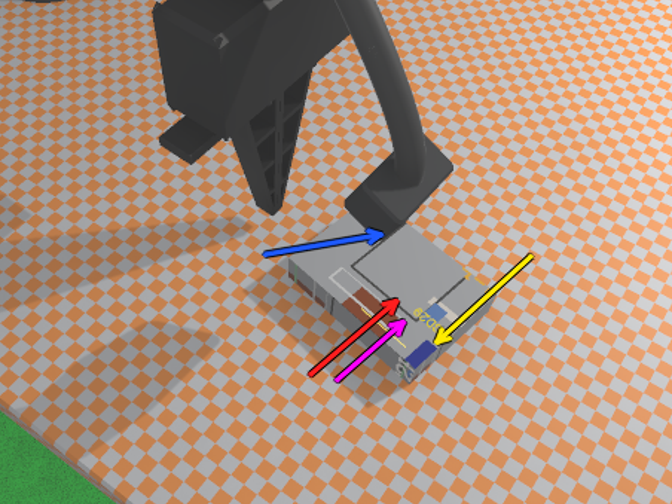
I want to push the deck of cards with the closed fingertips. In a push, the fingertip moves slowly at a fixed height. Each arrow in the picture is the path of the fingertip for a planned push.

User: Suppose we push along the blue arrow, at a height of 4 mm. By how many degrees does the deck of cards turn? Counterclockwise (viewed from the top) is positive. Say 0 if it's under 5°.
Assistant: -21
